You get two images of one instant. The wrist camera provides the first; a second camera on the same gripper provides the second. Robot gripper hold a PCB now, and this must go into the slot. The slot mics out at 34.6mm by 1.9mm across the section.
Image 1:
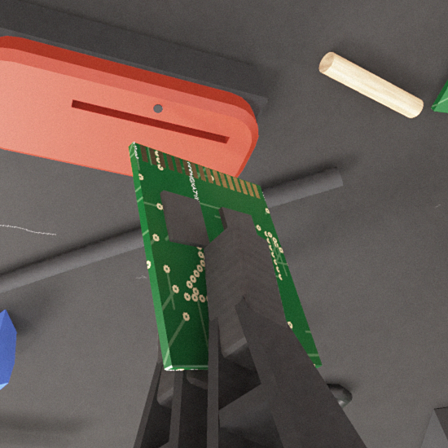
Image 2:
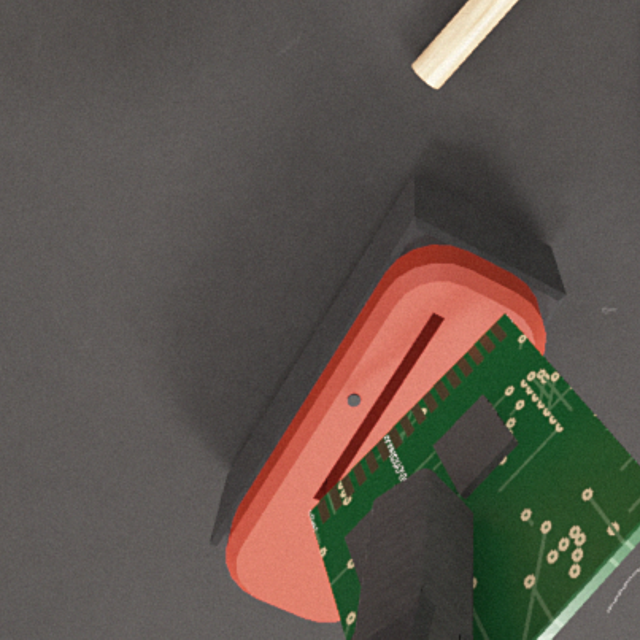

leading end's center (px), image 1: [200, 167]
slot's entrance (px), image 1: [152, 122]
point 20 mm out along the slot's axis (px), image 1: [153, 185]
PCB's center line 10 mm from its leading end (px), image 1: [212, 210]
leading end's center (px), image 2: [412, 413]
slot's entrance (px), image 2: [377, 410]
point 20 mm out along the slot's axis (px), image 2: [372, 518]
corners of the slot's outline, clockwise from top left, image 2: [433, 312], [445, 318], [324, 503], [312, 498]
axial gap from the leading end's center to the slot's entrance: 11.9 mm
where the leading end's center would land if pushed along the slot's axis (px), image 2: [411, 357]
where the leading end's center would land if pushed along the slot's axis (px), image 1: [196, 132]

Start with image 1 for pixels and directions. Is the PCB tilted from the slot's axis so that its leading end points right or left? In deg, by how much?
left, 7 degrees

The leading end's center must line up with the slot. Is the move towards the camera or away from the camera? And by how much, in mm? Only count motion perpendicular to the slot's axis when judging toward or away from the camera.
towards, 3.5 mm

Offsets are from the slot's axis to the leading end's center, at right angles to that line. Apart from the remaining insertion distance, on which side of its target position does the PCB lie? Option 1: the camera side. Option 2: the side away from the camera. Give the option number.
2

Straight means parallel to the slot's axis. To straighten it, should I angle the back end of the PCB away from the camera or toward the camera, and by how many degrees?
Toward the camera, 16 degrees

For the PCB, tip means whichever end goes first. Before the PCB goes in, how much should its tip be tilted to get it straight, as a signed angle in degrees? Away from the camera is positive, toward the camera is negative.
+16°

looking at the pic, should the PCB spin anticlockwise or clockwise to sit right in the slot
anticlockwise

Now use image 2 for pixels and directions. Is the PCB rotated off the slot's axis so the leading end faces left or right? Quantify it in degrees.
left, 17 degrees

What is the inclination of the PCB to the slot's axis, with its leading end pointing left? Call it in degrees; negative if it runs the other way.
17
